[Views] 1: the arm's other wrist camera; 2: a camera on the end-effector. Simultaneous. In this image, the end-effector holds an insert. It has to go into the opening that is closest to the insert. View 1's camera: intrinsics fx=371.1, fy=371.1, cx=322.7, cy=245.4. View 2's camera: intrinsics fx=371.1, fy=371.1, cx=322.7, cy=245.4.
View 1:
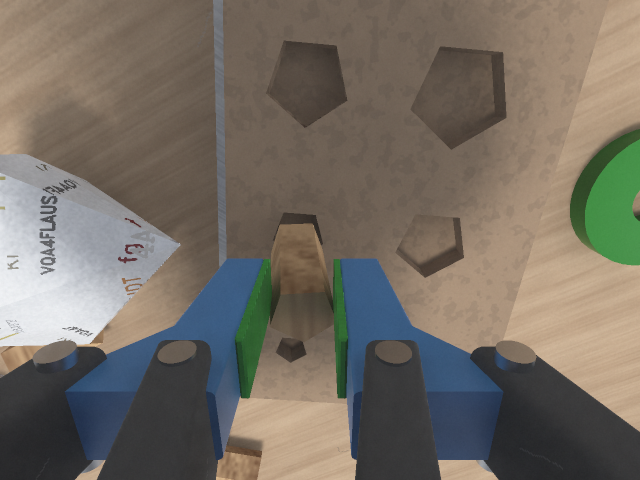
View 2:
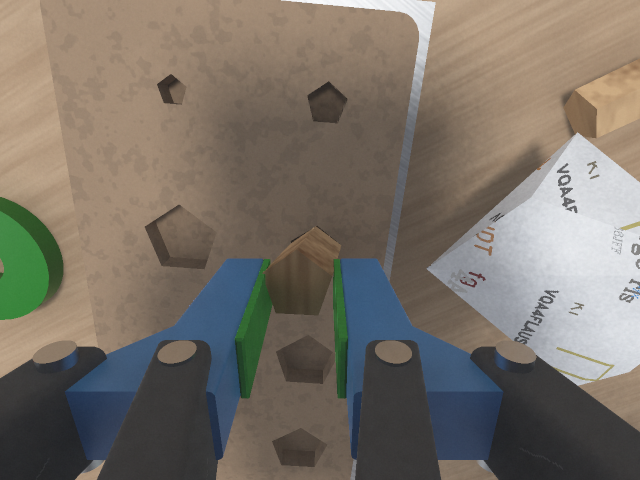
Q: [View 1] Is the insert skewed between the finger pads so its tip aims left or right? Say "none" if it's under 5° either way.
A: left
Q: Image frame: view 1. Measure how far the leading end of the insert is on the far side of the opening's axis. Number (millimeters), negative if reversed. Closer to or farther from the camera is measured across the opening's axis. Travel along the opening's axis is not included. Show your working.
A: View 1: tip at (296, 243), opening at (298, 234)
View 2: tip at (315, 252), opening at (315, 250)
Let g be the gap along the axis, d the offset away from view 1's camera, and s the offset to the right in view 1
s ≈ 0.0 mm
In view 1 it looks 2.5 mm out along the axis: 0.35 g + 0.94 d = 2.5
In view 2 it looks 0.6 mm out along the axis: 0.38 g - 0.92 d - 0.13 s = 0.6
Solving: g = 4.2 mm, d = 1.1 mm
Answer: 1.1
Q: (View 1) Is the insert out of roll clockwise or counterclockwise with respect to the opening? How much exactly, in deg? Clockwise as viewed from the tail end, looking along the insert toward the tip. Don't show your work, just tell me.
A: counterclockwise, 5°
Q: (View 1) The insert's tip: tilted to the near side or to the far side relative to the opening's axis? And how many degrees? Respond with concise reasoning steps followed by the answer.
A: If it were straight, the insert would be seen about 22° from end-on
It's seen about 31° from end-on
Its tail end leans 31 - 22 = 9° to the far side, so its tip points to the near side
Answer: near side, 9°
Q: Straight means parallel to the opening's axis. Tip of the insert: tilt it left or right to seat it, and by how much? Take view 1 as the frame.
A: Right by 8°
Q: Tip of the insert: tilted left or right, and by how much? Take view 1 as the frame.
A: Left by 8°
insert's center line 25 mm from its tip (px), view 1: (302, 302)
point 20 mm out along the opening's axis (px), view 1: (293, 263)
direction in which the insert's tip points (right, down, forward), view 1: [-0.11, -0.51, 0.85]
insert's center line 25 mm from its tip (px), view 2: (300, 279)
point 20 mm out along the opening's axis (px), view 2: (313, 282)
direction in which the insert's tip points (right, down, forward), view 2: [0.11, -0.21, 0.97]
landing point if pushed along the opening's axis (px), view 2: (315, 247)
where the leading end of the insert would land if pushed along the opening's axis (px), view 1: (297, 238)
